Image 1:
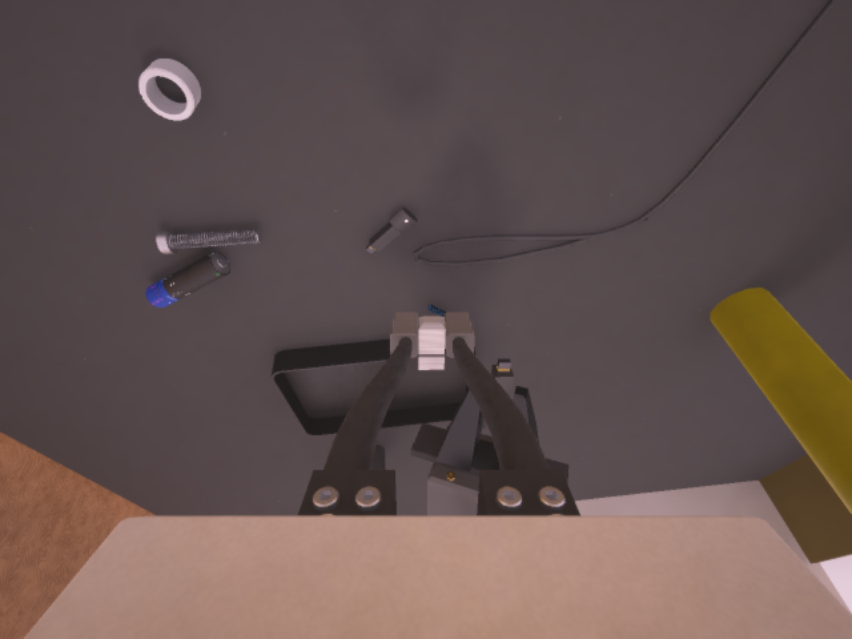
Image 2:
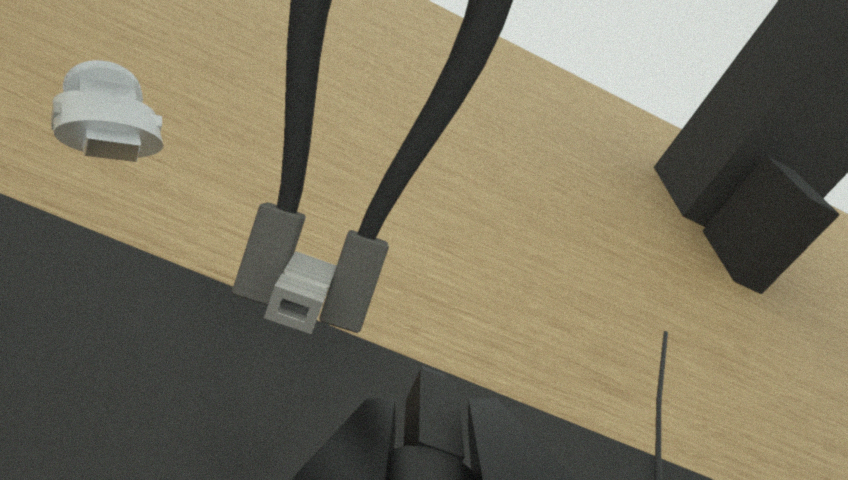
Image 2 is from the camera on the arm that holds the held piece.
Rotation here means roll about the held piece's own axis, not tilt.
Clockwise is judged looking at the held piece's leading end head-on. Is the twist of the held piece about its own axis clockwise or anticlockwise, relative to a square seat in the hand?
Anticlockwise
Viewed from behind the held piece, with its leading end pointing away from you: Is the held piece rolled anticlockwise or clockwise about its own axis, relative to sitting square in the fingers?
Clockwise
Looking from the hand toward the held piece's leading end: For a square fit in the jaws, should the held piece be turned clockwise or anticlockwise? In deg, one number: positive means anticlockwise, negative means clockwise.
+23
